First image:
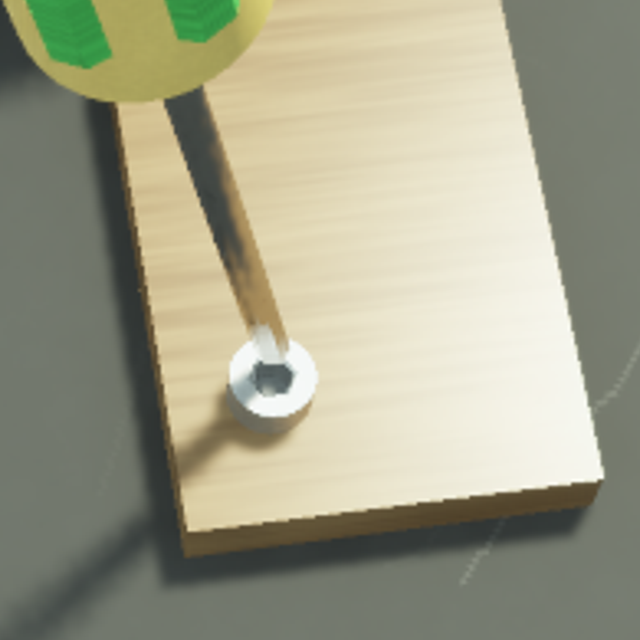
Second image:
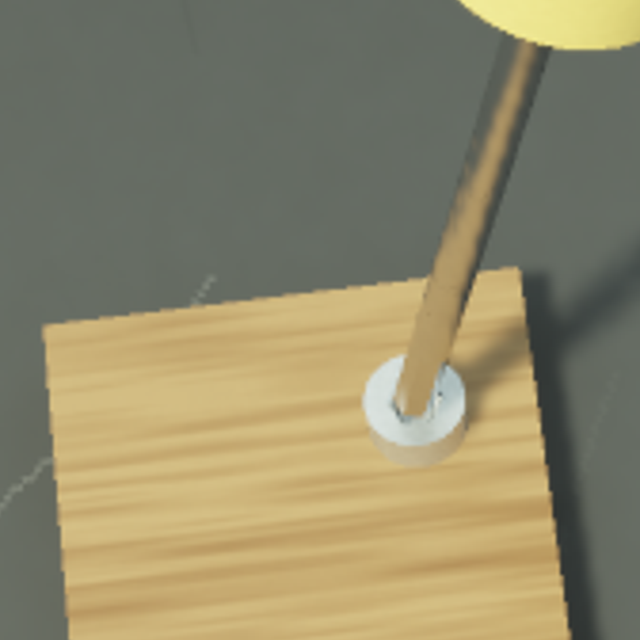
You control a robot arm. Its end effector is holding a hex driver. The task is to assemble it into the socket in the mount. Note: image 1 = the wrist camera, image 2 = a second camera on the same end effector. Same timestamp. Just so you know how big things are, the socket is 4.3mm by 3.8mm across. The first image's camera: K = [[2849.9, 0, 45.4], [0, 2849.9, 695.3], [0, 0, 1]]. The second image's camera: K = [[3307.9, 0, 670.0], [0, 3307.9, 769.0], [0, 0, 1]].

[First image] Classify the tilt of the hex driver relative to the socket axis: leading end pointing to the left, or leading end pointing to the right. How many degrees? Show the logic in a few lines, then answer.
Leading end at (273, 350)
50 mm back along its center line: (187, 106)
If it were straight, that would be at (320, 83)
The difference has a component of 126.3 px to the left
At about 12.26 px/mm, that's 126.3 / 12.26 = 10.3 mm
Its back end leans asin(10.3 / 50) = 12° that way, so its leading end points to the right
=> 12° right
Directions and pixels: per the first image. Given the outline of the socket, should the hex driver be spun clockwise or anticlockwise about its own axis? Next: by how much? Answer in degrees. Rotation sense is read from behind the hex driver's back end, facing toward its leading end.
8° anticlockwise
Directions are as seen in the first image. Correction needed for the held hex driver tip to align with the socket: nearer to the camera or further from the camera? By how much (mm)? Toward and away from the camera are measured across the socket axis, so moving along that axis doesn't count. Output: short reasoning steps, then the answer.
The first image: leading end at (273, 350), socket at (272, 376)
The second image: leading end at (413, 400), socket at (414, 399)
Let g be the gap along the axis, d the offset away from the first image's camera, and s the offset to the right in the first image
s ≈ -0.4 mm
In the first image it looks 2.4 mm out along the axis: 0.43 g + 0.9 d = 2.4
In the second image it looks -0.1 mm out along the axis: 0.44 g - 0.84 d + 0.32 s = -0.1
Solving: g = 2.7 mm, d = 1.4 mm
=> 1.4 mm nearer
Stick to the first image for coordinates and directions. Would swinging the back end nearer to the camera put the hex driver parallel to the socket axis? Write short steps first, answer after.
Leading end at (273, 350)
50 mm back along its center line: (187, 106)
If it were straight, that would be at (320, 83)
The difference has a component of 36.4 px nearer to the camera
At about 10.78 px/mm, that's 36.4 / 10.78 = 3.4 mm
Its back end leans asin(3.4 / 50) = 4° that way, so its leading end points further from the camera
=> no
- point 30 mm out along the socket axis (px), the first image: (298, 232)
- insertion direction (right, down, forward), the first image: [0.00, 0.32, 0.95]
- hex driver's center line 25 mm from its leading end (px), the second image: (459, 254)
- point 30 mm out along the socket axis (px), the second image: (385, 228)
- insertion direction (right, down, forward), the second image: [0.00, 0.33, 0.94]
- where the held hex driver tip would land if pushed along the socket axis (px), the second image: (415, 415)
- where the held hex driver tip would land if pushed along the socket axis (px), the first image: (271, 362)
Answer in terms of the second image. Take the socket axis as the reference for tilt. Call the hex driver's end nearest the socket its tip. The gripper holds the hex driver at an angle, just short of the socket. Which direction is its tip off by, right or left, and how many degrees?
Left, 13 degrees
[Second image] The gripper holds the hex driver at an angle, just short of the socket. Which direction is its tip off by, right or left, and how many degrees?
Left, 13 degrees
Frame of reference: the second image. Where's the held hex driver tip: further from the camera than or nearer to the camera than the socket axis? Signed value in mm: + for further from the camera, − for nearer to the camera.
-1.4
